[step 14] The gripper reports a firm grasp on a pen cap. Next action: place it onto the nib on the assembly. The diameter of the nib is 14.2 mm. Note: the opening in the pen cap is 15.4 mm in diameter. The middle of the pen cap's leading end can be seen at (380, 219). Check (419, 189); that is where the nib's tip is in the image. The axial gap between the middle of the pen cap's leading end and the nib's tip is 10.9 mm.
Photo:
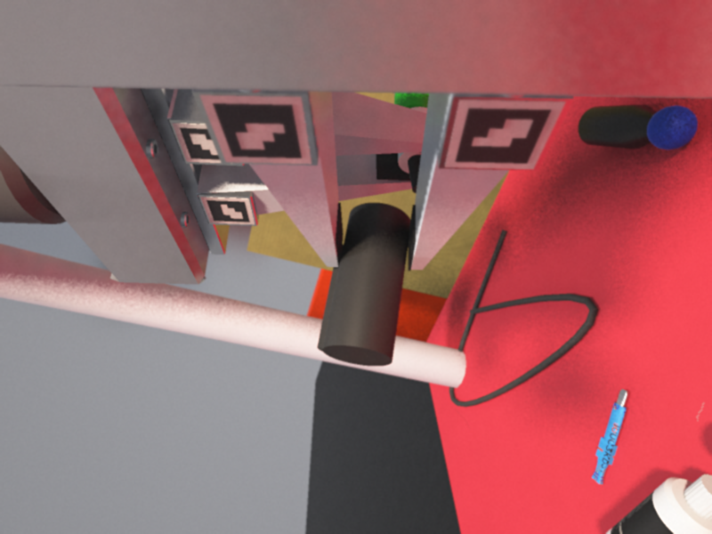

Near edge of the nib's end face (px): (419, 185)
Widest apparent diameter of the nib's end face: 14 px
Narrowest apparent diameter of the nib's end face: 8 px
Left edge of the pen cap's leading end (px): (349, 216)
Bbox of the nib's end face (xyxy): [412, 185, 426, 193]
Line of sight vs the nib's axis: 53°
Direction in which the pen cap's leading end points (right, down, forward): [0.16, -0.90, 0.42]
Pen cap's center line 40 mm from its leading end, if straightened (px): (376, 349)
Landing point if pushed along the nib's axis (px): (380, 189)
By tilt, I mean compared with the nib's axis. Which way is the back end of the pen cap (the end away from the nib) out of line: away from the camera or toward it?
Away from the camera
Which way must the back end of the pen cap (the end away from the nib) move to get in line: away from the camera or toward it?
Toward it
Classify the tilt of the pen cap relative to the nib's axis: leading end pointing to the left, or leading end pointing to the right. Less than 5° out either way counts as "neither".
Right
